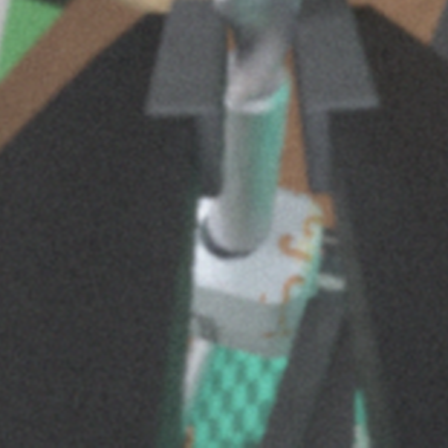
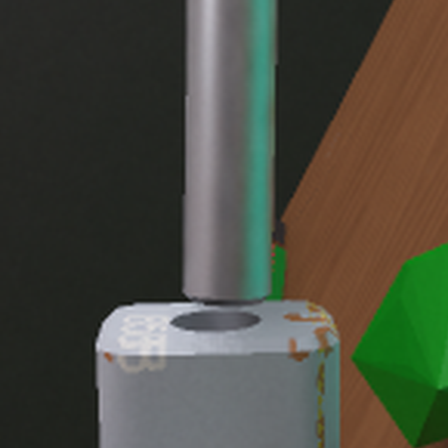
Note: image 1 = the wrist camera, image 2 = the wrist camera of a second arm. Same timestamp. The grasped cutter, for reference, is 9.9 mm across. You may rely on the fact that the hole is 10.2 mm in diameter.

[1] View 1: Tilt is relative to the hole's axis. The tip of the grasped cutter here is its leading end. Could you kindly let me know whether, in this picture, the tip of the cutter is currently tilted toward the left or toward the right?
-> The tip is tilted toward the left.

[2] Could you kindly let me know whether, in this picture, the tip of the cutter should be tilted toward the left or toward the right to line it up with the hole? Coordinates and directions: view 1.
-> The tip should be tilted toward the right.

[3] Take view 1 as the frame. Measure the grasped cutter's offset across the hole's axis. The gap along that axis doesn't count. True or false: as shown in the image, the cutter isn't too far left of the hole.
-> True

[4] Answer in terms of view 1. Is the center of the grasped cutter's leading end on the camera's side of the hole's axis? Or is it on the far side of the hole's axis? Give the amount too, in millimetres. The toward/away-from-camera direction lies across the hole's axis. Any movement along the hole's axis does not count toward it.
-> 0 mm

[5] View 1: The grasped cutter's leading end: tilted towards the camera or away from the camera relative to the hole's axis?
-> towards
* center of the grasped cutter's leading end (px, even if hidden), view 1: (239, 226)
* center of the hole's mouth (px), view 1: (230, 232)
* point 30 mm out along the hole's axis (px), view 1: (223, 157)
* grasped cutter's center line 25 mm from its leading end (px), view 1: (245, 157)
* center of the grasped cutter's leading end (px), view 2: (226, 300)
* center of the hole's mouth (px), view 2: (215, 320)
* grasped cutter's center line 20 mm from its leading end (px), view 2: (230, 123)
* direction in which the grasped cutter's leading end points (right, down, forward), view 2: [-0.02, 1.00, 0.02]
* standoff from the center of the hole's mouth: 2 mm
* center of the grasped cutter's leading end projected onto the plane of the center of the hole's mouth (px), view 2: (227, 319)
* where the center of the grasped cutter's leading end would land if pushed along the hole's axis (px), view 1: (240, 231)
